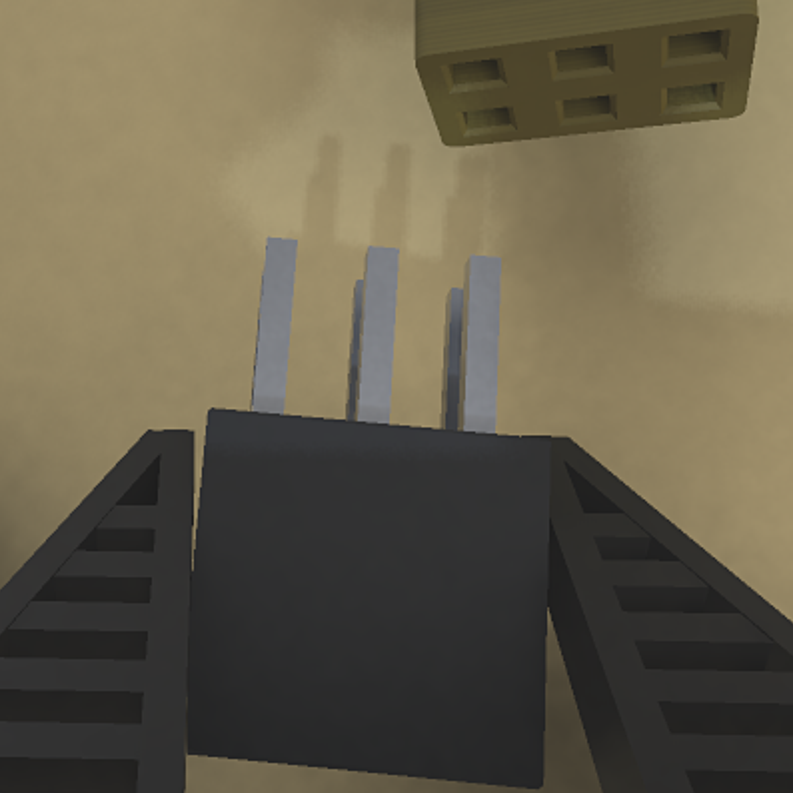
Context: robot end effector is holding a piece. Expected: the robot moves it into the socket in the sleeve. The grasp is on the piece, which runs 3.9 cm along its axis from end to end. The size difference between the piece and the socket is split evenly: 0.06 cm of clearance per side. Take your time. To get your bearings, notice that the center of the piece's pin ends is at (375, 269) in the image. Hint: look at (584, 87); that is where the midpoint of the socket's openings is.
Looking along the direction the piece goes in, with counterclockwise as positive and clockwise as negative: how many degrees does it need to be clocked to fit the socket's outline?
19°

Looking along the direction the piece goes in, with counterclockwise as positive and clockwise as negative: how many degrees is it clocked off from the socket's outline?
-19°

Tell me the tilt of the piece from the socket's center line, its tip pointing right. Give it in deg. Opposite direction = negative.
3

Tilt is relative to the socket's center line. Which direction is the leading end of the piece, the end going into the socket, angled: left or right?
right

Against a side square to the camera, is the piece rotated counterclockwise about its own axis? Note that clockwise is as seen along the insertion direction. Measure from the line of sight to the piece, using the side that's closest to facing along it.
No

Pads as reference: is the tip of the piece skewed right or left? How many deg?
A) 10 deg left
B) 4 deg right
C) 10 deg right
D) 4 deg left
B

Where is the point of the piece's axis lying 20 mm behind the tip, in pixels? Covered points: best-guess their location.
(360, 509)

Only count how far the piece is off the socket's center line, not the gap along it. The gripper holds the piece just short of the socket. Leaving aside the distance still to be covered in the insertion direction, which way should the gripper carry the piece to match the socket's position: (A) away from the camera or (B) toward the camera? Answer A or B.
B

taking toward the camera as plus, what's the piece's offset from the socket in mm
-5 mm

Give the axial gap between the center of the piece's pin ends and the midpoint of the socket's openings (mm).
13

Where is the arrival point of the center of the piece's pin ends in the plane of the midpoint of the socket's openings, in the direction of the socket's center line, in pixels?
(375, 129)
